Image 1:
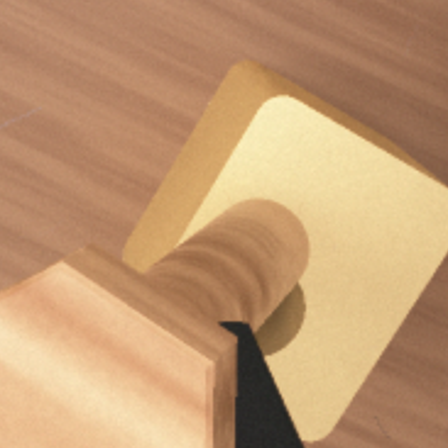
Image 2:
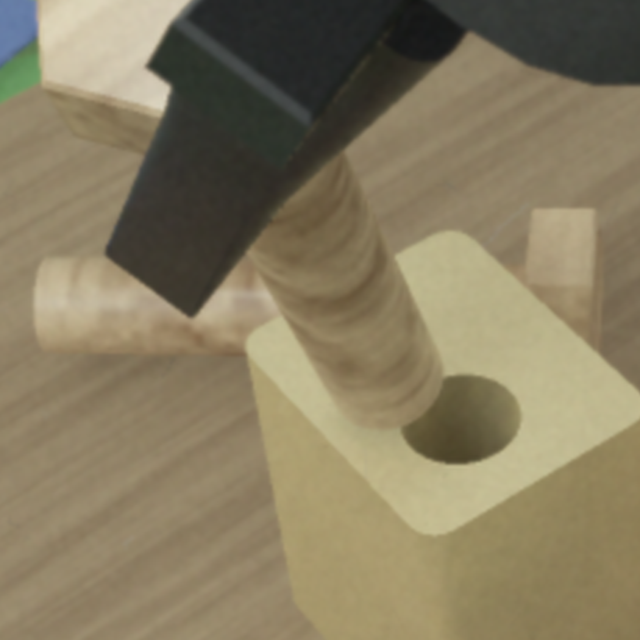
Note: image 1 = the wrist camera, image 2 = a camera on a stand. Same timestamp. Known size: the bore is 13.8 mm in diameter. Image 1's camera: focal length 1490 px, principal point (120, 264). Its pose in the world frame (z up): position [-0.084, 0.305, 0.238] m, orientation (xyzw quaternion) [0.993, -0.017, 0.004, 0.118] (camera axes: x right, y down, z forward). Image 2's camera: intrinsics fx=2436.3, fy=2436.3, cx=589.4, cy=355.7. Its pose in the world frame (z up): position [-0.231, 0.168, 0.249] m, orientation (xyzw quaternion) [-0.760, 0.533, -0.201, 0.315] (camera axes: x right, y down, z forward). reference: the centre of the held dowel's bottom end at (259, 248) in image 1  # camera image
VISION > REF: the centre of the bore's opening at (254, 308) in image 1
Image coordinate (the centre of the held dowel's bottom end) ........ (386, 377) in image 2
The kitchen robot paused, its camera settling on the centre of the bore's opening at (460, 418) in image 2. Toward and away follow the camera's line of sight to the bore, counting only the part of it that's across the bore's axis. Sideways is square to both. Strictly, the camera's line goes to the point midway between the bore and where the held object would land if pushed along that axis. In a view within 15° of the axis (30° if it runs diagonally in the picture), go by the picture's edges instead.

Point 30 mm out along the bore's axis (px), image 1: (280, 377)
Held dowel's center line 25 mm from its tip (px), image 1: (212, 292)
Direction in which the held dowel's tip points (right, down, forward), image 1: [0.30, -0.21, 0.93]
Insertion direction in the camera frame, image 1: [-0.01, -0.23, 0.97]
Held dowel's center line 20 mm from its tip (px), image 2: (342, 293)
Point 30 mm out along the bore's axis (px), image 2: (440, 223)
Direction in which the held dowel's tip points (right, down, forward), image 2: [0.16, 0.45, 0.88]
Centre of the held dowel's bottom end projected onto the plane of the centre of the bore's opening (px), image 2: (388, 397)
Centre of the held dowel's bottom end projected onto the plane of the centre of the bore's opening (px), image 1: (256, 243)

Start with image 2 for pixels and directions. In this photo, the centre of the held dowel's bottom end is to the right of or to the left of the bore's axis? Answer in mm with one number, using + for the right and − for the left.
-7.8

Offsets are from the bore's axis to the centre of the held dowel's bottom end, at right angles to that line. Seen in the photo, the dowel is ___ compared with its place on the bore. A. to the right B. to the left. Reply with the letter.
B

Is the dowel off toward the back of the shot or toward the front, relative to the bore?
Toward the back

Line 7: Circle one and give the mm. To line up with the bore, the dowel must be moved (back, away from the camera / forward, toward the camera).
Forward, toward the camera, 4.6 mm

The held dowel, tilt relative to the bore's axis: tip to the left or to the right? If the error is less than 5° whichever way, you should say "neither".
Right

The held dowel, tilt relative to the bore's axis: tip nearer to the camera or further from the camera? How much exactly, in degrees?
16° further

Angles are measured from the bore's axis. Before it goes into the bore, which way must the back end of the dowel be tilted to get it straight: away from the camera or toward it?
The back end must be tilted 16° away from the camera.
